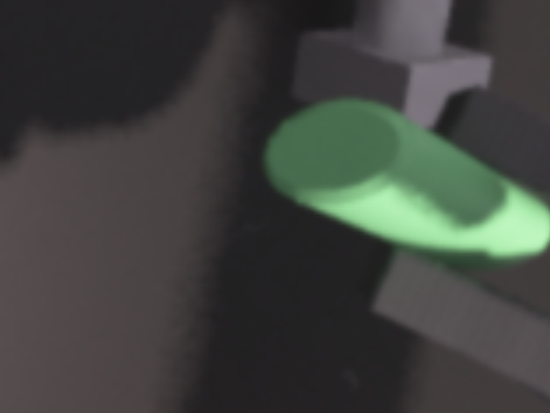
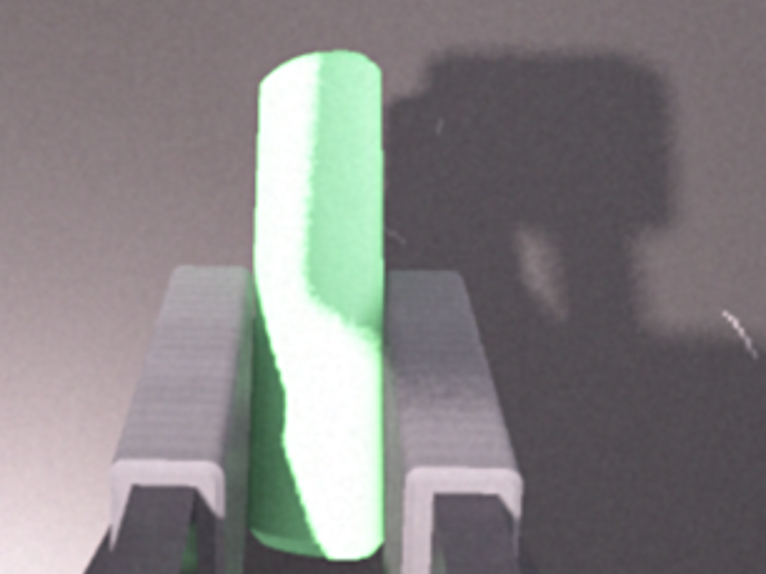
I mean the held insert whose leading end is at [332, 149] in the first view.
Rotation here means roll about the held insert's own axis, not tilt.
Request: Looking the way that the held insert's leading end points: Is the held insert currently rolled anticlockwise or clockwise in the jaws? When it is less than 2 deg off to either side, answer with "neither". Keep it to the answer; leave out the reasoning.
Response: clockwise
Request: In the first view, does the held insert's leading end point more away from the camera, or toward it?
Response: toward
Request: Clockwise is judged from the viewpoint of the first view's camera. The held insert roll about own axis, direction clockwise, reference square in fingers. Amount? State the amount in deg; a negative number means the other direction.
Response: -27
